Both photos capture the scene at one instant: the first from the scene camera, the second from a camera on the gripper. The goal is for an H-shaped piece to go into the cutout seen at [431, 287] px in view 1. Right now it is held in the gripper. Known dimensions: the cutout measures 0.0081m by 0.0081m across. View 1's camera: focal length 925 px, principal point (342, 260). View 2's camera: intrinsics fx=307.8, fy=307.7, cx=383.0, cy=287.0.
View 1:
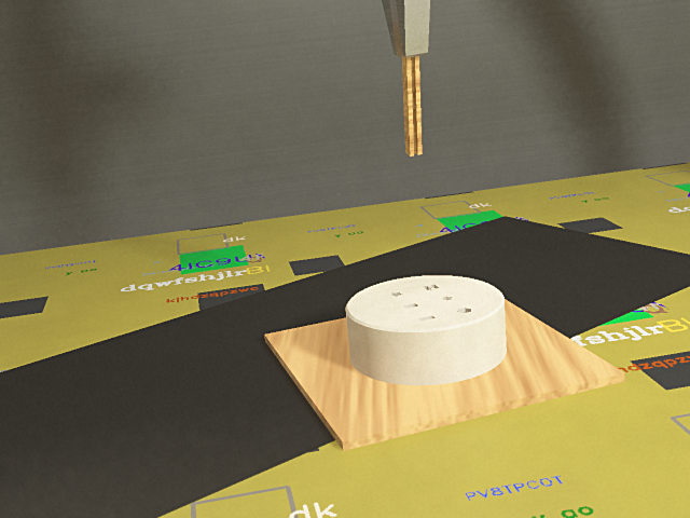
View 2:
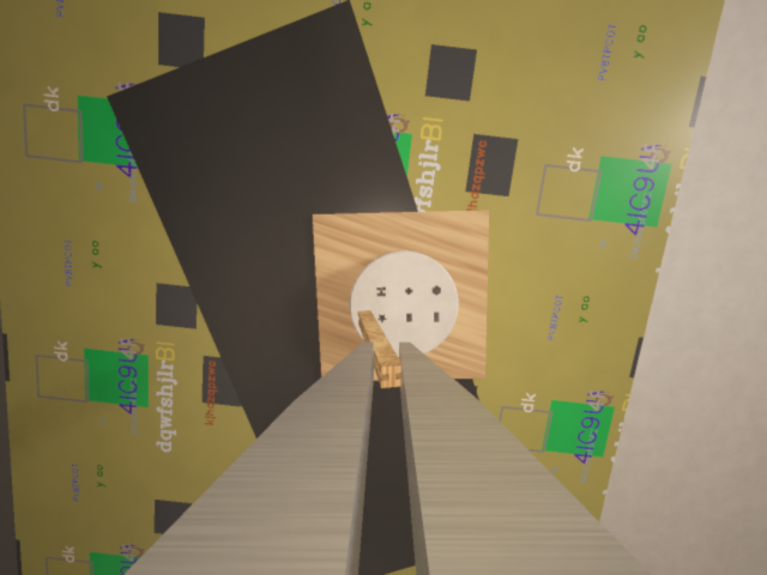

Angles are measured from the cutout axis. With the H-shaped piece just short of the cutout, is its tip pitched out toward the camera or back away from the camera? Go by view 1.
Back away from the camera

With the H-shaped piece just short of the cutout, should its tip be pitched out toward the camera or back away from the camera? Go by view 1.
Out toward the camera

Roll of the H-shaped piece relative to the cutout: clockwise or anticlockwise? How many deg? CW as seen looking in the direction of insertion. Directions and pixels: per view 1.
Hard to tell from this view: somewhere between 7° clockwise and 24° anticlockwise. A closer look or another angle would help.

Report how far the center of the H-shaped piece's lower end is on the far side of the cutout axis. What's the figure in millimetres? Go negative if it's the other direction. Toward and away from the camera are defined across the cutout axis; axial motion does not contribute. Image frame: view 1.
+7

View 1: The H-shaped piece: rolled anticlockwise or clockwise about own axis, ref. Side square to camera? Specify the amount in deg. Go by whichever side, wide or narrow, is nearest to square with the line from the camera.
Hard to tell from this view: probably between 0° and 39° anticlockwise. A closer look or another angle would help.
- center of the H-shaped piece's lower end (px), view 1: (413, 153)
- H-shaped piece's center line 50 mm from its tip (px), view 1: (411, 73)
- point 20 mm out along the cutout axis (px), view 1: (429, 257)
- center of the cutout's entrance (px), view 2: (381, 291)
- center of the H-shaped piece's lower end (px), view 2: (364, 316)
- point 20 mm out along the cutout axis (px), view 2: (380, 295)
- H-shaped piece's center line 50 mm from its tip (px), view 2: (378, 346)
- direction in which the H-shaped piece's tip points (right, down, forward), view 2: [-0.18, -0.17, 0.97]
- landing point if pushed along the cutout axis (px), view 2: (371, 294)
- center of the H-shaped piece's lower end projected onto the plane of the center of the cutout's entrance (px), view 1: (422, 283)

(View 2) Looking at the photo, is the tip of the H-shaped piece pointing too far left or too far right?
It's pointing too far left.

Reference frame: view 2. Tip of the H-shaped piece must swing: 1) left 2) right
2

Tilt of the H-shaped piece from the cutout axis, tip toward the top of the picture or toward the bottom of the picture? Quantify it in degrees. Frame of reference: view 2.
up, 2°

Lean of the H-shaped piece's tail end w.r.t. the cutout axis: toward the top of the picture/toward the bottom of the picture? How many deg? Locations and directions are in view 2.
down, 2°
